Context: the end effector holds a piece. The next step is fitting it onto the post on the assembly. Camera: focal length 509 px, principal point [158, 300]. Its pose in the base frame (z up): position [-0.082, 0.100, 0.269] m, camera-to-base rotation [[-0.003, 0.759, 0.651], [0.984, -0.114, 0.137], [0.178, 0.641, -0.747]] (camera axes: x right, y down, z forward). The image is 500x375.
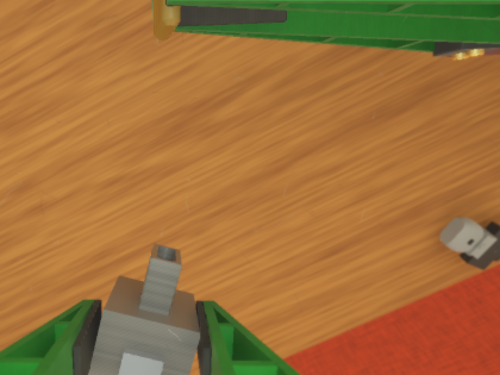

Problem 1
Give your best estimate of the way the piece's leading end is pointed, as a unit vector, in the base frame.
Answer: [-0.87, 0.31, -0.37]

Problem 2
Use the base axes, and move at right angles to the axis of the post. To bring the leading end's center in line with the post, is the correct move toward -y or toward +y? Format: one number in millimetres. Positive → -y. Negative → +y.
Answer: 0.0

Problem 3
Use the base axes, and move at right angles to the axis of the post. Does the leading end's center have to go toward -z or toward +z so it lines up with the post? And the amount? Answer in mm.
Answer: 4.2 mm -z

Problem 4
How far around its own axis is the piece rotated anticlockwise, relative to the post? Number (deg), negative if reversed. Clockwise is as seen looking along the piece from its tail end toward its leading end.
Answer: 8

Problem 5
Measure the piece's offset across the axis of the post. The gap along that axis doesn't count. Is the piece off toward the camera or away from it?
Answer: toward

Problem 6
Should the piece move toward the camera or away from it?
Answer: away

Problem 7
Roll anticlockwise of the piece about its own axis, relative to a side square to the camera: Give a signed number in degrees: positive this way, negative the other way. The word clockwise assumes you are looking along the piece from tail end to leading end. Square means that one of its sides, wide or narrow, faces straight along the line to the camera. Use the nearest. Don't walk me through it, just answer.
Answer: -2

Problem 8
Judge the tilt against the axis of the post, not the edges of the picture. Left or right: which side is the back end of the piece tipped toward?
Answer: Left

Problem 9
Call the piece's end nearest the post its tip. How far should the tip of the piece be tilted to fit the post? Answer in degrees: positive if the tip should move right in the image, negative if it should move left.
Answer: -14°

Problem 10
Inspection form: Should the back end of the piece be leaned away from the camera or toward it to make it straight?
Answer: The back end should be leaned 3° away from the camera.

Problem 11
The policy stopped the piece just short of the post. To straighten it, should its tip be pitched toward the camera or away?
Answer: Its tip should be pitched toward the camera.
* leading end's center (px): [166, 253]
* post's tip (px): [166, 33]
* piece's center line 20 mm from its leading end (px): [152, 311]
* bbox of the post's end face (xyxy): [157, 25, 176, 40]
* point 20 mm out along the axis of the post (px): [165, 106]
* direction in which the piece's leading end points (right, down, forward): [0.24, -0.94, -0.25]
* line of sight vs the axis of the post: 80 degrees
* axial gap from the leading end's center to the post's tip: 64.4 mm
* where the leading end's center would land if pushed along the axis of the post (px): [169, 30]
